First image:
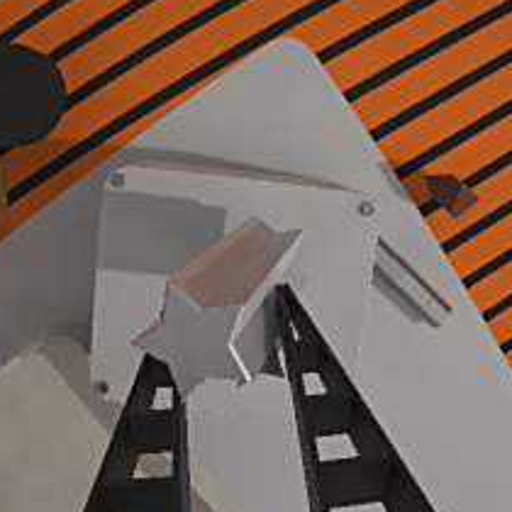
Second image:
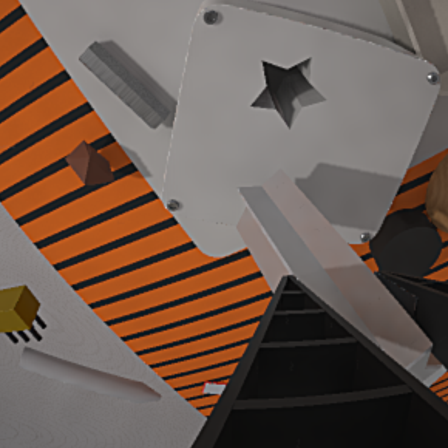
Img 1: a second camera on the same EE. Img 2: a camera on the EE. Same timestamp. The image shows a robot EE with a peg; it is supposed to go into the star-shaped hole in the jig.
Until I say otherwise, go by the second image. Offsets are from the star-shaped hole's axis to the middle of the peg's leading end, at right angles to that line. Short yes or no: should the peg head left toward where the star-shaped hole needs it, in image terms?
No
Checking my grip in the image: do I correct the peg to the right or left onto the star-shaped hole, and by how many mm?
Right, 20.3 mm
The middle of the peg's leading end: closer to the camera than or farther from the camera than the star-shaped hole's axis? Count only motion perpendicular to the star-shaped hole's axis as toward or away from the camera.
Farther
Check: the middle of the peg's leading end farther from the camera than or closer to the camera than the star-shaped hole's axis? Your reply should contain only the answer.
Farther
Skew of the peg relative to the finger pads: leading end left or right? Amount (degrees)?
Left, 16°
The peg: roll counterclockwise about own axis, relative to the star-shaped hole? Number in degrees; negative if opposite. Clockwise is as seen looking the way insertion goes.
+12
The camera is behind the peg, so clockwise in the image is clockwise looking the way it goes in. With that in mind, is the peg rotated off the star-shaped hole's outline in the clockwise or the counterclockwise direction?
It's rotated off in the counterclockwise direction.
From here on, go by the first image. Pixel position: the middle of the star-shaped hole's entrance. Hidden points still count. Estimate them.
(255, 352)
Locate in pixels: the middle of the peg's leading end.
(272, 255)
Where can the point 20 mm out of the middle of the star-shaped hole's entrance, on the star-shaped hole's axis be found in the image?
(259, 372)
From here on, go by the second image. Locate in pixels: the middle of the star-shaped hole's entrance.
(288, 91)
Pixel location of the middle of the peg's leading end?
(265, 202)
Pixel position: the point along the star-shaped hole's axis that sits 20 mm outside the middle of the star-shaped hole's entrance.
(298, 109)
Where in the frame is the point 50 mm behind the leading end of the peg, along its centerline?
(330, 290)
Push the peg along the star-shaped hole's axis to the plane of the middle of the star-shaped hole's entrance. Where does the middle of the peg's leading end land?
(262, 182)
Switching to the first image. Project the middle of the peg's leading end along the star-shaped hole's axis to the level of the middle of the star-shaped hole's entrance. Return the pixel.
(268, 247)
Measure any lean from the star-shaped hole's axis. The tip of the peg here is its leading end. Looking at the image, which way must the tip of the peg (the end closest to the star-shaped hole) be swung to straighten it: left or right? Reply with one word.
left
